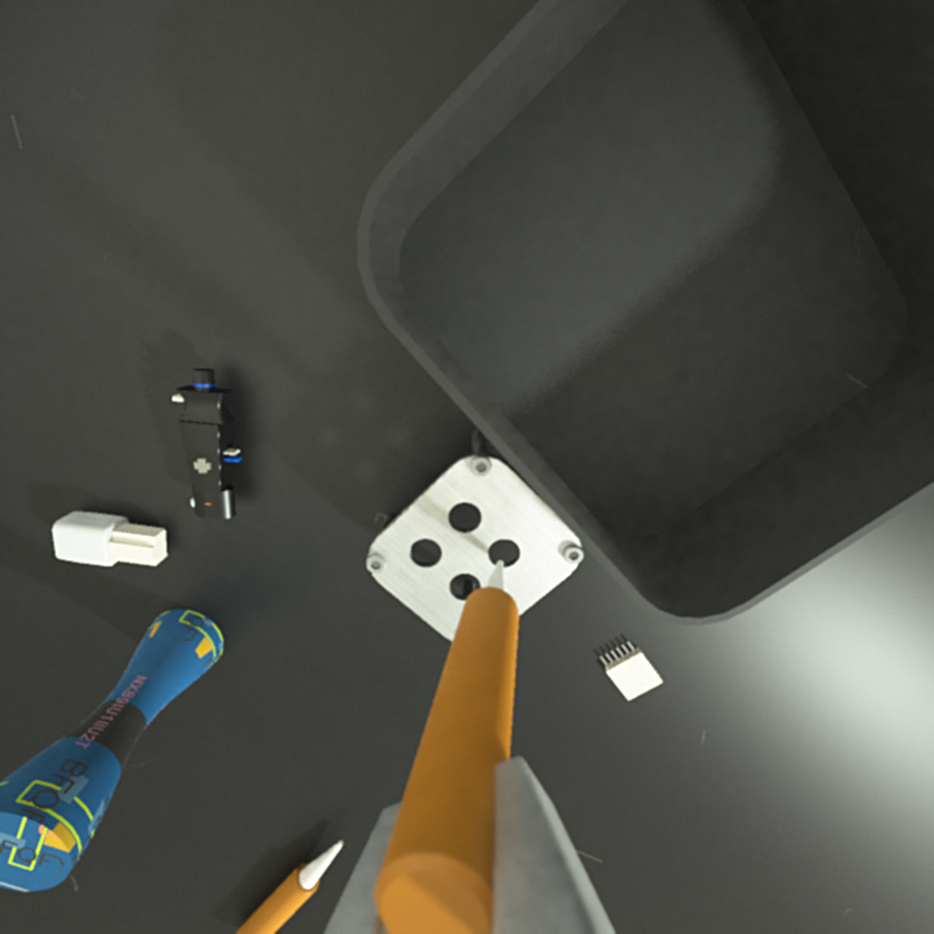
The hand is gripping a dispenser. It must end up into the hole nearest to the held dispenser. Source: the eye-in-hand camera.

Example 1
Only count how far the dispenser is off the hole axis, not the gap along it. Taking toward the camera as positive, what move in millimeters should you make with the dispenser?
2 mm
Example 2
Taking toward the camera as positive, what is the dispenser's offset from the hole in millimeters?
-2 mm
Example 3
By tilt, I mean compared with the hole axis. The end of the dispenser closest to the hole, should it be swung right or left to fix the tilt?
It should be swung left.
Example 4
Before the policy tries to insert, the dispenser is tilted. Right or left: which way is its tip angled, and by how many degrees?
Right, 7 degrees
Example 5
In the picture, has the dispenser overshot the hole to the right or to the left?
It has overshot to the left.
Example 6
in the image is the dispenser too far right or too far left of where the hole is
too far left
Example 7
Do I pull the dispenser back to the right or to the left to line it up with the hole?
right
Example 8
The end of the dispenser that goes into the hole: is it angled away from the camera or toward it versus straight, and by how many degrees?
Away from the camera, 10°
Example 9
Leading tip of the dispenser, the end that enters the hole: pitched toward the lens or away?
Away
